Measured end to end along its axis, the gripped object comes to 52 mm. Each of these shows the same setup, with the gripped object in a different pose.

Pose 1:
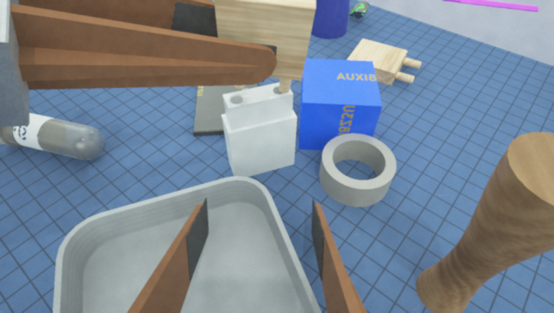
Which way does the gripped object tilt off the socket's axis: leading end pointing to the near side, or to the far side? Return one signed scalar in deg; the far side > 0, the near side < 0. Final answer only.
13

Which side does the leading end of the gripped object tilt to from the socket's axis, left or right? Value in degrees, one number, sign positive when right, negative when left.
-3

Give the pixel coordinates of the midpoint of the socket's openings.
(258, 94)

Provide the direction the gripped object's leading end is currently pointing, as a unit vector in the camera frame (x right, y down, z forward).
[-0.07, 0.48, 0.87]

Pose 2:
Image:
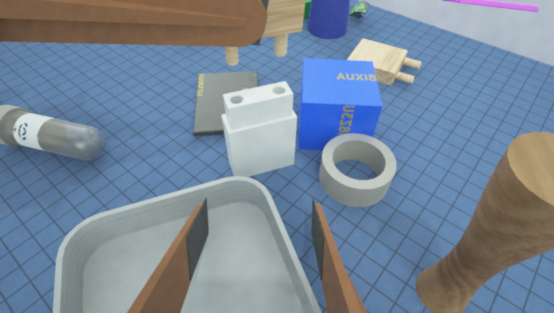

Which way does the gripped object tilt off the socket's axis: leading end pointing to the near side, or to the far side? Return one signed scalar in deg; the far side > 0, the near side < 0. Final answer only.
6

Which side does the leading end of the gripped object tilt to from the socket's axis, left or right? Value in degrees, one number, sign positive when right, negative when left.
-1

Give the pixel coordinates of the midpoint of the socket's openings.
(258, 94)

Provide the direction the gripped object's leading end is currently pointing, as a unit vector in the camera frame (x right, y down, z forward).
[-0.03, 0.58, 0.81]

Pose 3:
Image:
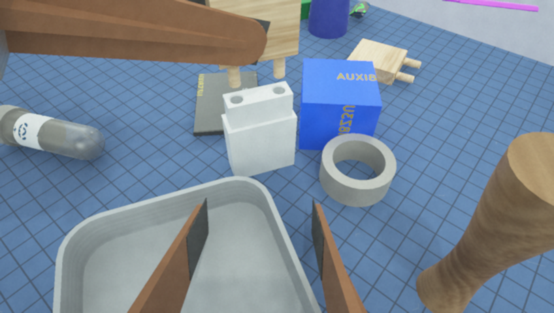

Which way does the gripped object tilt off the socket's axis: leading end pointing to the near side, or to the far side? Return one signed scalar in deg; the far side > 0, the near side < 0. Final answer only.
0

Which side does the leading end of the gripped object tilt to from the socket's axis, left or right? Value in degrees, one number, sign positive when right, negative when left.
0

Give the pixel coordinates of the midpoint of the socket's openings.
(258, 94)

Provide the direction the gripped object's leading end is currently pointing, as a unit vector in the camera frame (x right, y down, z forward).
[0.00, 0.66, 0.75]

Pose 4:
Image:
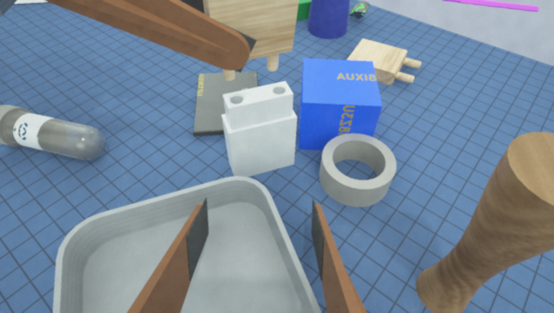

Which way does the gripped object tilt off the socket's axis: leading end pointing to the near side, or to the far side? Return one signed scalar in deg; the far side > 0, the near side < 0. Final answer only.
10

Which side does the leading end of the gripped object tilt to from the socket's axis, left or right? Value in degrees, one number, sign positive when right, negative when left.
-3

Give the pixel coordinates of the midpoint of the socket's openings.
(258, 94)

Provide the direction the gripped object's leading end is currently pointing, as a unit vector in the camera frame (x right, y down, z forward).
[-0.07, 0.52, 0.85]

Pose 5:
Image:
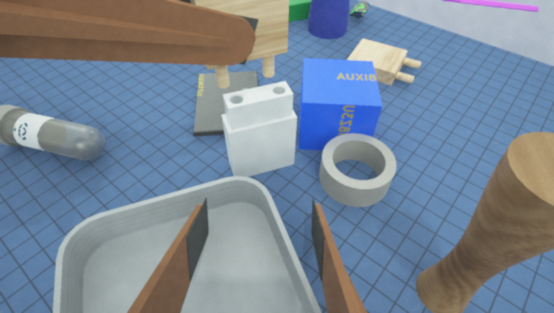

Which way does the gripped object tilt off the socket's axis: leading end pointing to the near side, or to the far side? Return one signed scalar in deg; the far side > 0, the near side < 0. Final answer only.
0

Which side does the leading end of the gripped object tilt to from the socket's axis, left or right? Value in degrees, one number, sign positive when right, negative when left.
0

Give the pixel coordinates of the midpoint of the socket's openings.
(258, 94)

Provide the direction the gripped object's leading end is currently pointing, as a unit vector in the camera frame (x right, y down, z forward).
[0.00, 0.66, 0.75]

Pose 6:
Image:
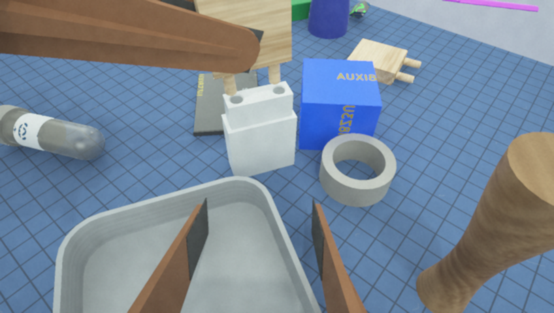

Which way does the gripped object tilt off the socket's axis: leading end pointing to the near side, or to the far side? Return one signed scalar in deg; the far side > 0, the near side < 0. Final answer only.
1

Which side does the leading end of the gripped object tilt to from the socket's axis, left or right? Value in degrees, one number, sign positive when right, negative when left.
3

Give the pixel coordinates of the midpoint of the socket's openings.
(258, 94)

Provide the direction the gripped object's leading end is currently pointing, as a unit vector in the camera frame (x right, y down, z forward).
[0.04, 0.64, 0.76]

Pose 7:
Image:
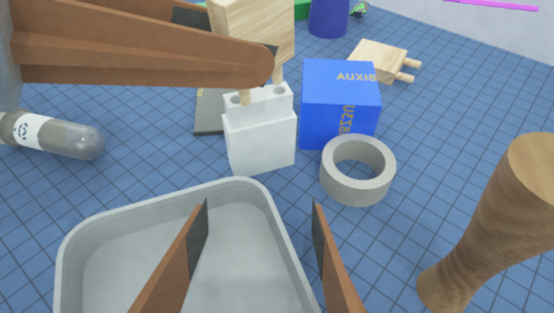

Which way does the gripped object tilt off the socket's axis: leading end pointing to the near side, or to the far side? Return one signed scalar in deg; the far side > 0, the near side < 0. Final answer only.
1

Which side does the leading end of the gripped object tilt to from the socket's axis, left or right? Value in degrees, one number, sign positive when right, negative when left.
3

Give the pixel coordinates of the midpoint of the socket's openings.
(258, 94)

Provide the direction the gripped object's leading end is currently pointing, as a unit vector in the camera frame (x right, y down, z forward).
[0.05, 0.65, 0.76]

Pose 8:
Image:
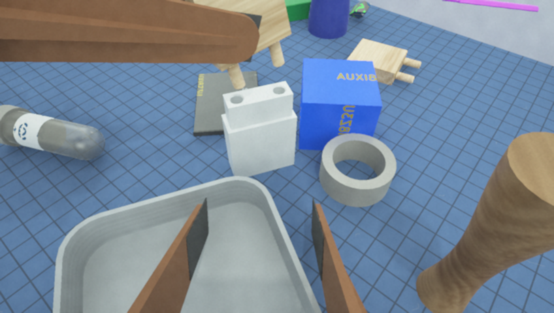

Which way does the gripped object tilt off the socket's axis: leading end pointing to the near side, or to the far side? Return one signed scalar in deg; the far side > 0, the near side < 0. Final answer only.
-4

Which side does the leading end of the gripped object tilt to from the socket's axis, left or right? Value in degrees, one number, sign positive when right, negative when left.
13

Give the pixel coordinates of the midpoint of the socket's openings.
(258, 94)

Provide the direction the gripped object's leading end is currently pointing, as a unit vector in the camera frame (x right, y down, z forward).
[0.23, 0.68, 0.69]
